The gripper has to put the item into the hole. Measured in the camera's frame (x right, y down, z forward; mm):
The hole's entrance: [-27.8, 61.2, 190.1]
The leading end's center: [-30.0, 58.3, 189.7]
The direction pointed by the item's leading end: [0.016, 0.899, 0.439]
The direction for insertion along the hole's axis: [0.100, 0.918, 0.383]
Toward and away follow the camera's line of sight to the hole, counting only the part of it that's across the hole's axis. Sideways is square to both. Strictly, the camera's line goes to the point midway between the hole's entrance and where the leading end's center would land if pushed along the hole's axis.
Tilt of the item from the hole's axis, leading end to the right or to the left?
left
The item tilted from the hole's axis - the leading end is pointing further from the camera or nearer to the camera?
further
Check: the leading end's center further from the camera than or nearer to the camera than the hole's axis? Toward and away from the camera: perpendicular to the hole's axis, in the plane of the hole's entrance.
further
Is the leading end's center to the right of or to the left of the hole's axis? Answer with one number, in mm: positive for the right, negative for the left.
-1.7
